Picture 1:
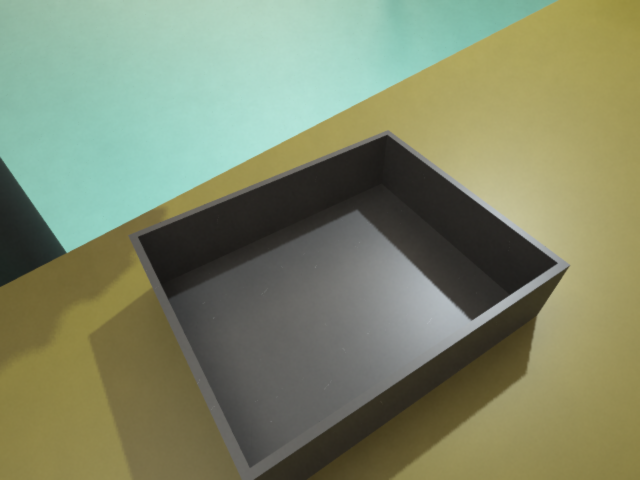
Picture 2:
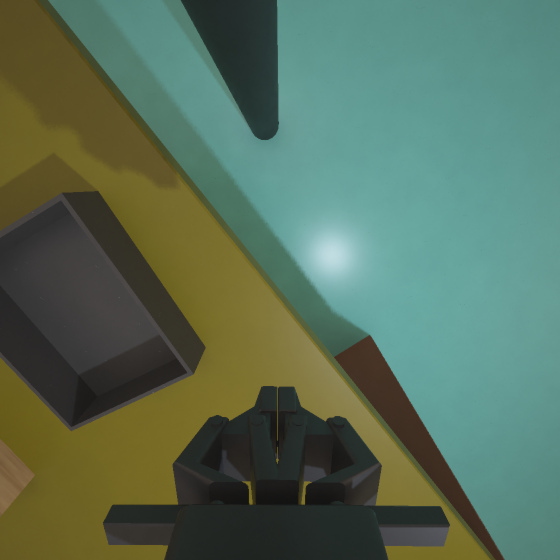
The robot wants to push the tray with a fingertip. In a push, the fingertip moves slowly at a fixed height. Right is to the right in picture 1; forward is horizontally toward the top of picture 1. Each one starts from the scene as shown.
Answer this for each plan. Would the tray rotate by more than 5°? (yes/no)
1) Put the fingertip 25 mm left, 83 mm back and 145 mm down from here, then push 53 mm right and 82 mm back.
no
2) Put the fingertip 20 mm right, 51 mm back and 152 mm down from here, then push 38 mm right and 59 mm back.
yes
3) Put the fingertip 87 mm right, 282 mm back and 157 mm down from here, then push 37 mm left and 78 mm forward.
no
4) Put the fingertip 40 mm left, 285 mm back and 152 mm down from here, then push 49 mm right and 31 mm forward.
yes
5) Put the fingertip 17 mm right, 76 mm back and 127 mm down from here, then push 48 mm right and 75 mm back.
yes
